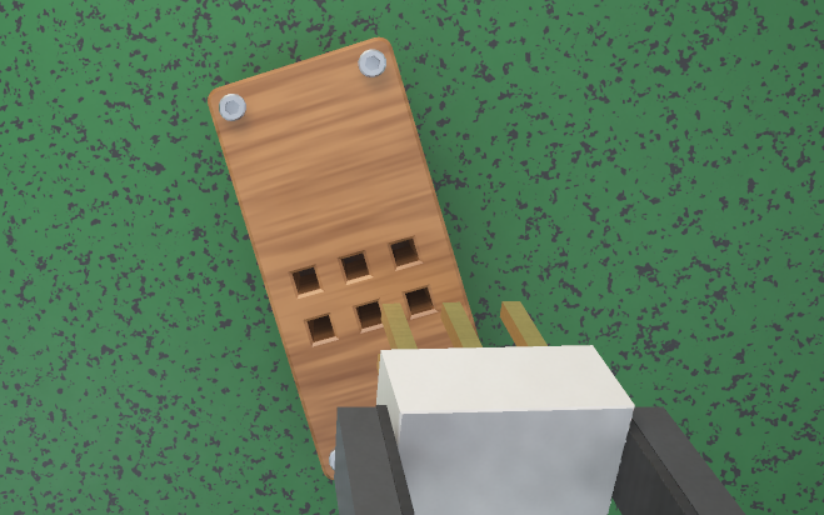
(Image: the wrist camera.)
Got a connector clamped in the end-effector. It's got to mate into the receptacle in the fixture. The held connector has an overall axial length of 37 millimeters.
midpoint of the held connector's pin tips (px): (447,335)
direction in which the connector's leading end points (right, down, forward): [-0.04, -0.41, 0.91]
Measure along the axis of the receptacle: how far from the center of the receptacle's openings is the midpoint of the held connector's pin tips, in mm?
Unclear when looking along the axis: probably 16 to 37 mm. A side view would settle it.
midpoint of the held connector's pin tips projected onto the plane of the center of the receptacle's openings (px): (430,303)
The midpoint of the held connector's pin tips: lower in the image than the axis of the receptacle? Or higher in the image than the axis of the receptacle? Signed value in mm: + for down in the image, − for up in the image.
+2.6
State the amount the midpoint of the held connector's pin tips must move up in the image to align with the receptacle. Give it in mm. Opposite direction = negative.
+2.6
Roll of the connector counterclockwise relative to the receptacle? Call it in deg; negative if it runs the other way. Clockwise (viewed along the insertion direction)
-18.1
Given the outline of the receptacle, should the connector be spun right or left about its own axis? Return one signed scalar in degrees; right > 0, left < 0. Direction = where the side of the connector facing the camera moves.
-18.1
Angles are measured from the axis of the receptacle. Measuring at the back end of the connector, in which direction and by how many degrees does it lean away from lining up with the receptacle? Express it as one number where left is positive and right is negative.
-7.1°
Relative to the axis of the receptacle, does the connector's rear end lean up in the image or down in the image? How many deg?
down, 19.3 degrees
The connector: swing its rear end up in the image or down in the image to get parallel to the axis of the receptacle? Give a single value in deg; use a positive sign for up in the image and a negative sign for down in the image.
+19.3
